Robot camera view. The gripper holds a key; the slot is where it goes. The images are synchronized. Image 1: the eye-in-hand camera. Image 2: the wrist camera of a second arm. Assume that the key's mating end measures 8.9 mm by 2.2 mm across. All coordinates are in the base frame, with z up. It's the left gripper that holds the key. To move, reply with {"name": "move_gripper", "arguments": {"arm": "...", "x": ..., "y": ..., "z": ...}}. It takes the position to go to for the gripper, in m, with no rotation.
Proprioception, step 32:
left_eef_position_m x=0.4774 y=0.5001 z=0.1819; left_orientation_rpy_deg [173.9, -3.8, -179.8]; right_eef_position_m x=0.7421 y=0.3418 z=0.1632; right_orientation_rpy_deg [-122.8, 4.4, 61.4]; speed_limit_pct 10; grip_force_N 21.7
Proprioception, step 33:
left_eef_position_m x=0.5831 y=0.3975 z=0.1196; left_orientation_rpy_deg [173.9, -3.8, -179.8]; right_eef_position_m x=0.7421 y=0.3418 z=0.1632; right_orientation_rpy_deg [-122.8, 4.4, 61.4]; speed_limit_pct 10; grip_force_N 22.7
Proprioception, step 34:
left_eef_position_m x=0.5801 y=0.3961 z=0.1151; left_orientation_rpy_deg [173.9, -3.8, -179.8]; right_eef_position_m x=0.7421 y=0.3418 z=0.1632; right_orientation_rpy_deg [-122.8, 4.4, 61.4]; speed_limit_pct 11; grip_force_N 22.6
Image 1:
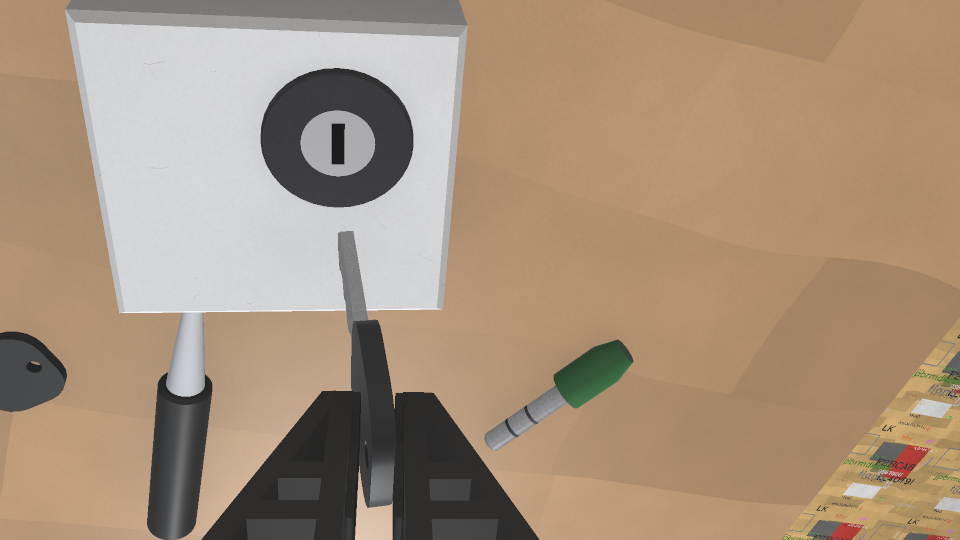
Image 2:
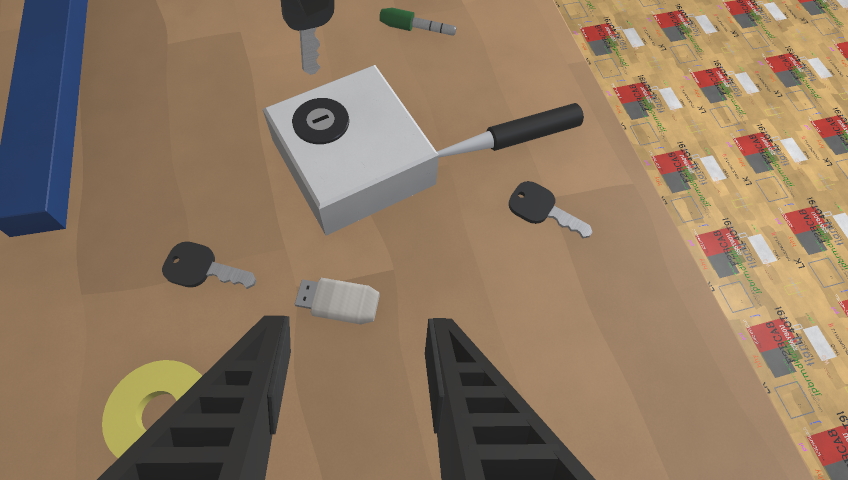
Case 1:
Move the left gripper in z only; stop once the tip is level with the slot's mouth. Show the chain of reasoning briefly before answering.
Now at x=0.5801 y=0.3961 z=0.1151
Move by x=0.0000 y=0.0000 z=-0.0336
x: 0.5801 + 0.0000 = 0.5801
y: 0.3961 + 0.0000 = 0.3961
z: 0.1151 - 0.0336 = 0.0815
=> {"name": "move_gripper", "arguments": {"arm": "left", "x": 0.5801, "y": 0.3961, "z": 0.0815}}
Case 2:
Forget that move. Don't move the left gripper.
{"name": "move_gripper", "arguments": {"arm": "left", "x": 0.5801, "y": 0.3961, "z": 0.1151}}
